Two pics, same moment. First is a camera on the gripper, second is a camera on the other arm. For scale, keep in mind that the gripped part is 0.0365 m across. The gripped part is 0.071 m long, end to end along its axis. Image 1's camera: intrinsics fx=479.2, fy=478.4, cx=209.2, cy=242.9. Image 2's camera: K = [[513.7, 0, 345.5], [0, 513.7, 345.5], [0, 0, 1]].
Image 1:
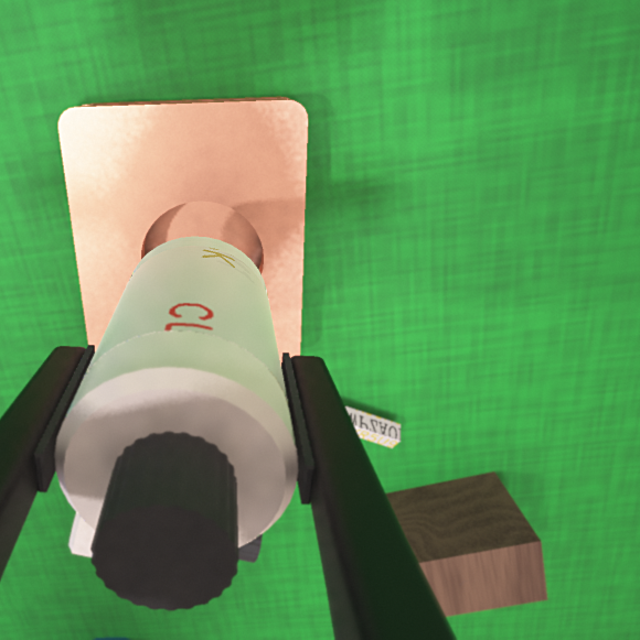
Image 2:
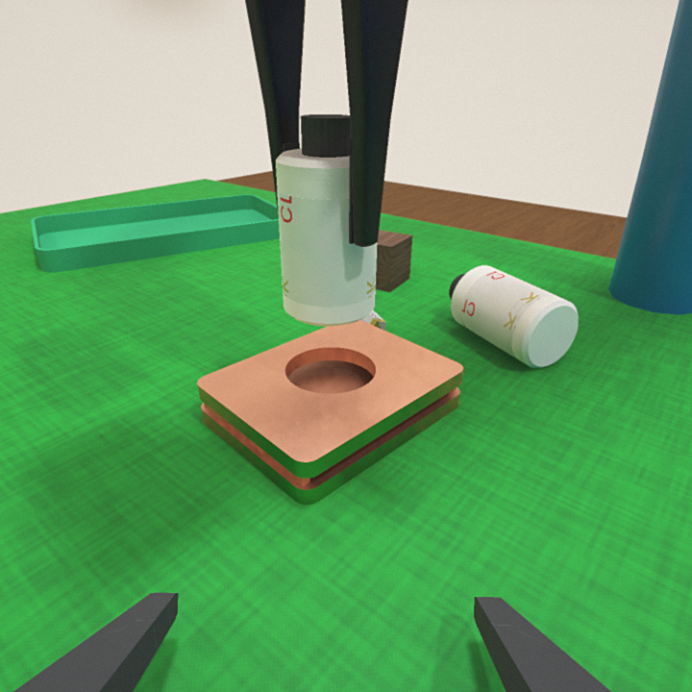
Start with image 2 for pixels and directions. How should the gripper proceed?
It's lined up and straight, so guide it straight in.
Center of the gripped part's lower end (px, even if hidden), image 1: [197, 299]
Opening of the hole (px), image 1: [202, 260]
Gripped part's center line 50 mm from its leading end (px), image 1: [179, 437]
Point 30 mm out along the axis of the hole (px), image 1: [196, 303]
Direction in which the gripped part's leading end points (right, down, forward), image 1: [0.03, -0.34, 0.94]
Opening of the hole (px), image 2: [330, 368]
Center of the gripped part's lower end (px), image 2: [329, 308]
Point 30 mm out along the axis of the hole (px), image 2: [330, 304]
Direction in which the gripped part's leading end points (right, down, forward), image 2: [-0.01, 0.88, 0.47]
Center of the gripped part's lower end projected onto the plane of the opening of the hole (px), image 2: [329, 368]
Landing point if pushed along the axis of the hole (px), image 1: [202, 259]
